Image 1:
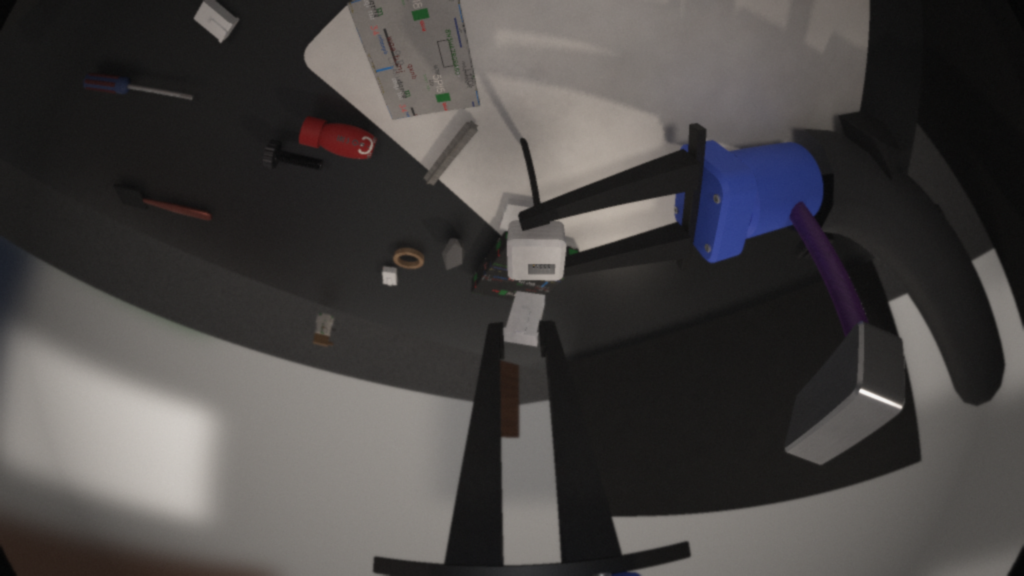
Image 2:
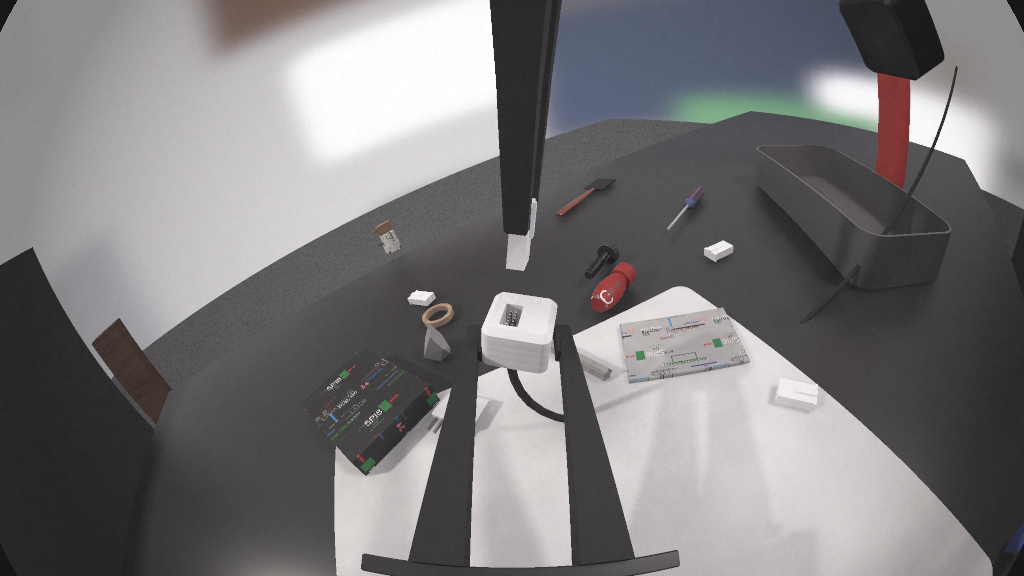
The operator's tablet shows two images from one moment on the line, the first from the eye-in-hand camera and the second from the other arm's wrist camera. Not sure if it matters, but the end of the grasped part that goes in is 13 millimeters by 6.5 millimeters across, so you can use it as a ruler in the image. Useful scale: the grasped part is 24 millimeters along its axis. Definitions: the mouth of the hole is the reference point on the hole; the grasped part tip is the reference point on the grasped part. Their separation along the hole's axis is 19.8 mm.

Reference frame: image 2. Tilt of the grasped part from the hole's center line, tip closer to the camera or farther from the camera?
closer
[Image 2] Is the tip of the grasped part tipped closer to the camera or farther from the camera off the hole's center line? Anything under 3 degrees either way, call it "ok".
closer
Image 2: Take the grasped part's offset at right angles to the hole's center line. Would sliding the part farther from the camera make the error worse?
Yes
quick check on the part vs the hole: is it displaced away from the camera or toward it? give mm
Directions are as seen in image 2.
away from the camera, 5.2 mm
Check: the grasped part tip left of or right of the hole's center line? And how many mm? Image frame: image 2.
1.2 mm right
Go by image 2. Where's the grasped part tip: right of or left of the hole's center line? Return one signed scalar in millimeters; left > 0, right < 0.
-1.2
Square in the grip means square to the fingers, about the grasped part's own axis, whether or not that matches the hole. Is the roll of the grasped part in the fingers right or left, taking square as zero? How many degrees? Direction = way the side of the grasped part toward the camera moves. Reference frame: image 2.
0 degrees
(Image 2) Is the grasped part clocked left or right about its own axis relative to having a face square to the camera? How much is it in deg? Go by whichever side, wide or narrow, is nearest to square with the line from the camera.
8 degrees left
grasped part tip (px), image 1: [530, 297]
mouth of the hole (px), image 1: [541, 269]
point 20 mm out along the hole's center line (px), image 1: [542, 298]
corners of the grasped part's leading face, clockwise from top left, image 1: [516, 290], [545, 294], [544, 304], [517, 300]
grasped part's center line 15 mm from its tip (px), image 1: [524, 322]
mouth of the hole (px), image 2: [511, 314]
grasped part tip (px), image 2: [517, 264]
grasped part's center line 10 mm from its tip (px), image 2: [520, 238]
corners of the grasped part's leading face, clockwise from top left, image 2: [512, 257], [528, 260], [523, 271], [505, 268]
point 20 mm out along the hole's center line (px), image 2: [514, 270]
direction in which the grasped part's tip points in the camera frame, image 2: [-0.08, 0.91, 0.40]
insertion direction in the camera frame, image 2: [-0.04, 0.83, 0.55]
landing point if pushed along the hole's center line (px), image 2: [515, 307]
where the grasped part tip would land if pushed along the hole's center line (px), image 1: [530, 268]
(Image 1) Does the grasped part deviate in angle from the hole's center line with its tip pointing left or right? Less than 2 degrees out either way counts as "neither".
right
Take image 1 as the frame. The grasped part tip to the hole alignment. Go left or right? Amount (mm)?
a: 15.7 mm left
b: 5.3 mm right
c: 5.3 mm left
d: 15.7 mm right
b
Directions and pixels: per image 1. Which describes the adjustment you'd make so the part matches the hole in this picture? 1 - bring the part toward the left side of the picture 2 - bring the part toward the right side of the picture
2
